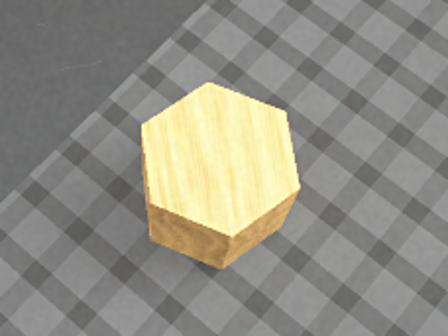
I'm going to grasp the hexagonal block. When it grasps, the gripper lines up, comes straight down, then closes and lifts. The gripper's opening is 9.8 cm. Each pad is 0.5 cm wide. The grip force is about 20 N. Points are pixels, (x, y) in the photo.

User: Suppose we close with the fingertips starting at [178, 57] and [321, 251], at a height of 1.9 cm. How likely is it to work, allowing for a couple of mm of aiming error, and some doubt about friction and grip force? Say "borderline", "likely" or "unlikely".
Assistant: borderline
